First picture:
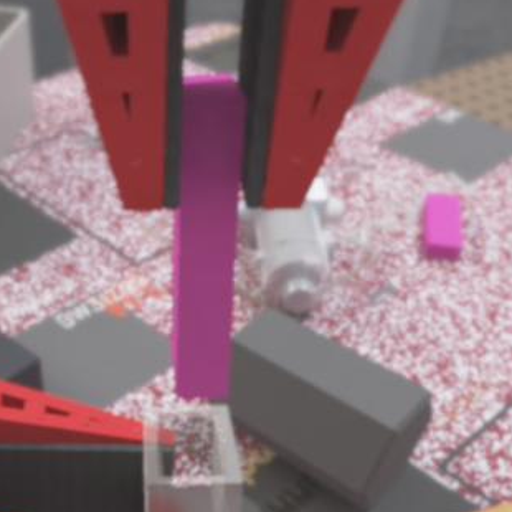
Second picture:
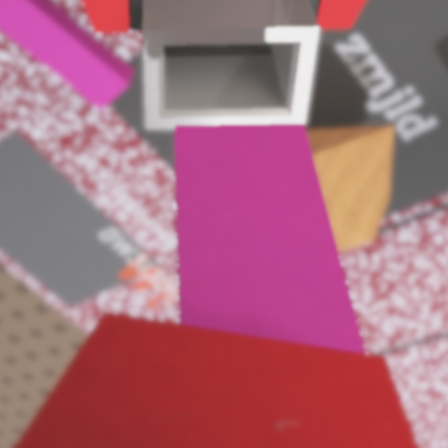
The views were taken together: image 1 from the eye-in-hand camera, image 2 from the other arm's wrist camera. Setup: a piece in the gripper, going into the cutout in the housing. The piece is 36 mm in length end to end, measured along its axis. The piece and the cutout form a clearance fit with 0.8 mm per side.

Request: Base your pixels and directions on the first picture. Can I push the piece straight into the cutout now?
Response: No. Shift the piece 1 mm to the left. Then push it straight in.
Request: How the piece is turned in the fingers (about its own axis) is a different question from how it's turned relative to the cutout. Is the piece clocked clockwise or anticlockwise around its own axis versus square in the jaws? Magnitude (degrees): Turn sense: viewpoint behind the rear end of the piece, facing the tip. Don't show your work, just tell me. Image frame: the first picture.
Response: Anticlockwise, 1 deg
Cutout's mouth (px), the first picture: (189, 442)
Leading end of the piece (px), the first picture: (197, 373)
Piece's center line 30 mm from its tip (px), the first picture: (206, 145)
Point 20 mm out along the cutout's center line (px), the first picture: (193, 315)
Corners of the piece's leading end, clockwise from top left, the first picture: (170, 351), (217, 350), (227, 398), (175, 399)
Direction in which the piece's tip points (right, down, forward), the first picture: [0.02, 0.84, 0.54]
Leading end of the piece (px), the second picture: (237, 151)
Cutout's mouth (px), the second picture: (227, 81)
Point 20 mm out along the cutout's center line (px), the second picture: (246, 209)
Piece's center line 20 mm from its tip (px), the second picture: (260, 321)
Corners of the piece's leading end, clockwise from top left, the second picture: (175, 125), (303, 123), (295, 176), (174, 178)
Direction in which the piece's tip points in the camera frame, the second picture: [0.01, -0.65, 0.76]
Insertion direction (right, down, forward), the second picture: [0.01, -0.65, 0.76]
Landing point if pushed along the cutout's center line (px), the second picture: (227, 87)
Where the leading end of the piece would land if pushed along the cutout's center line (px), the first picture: (195, 441)
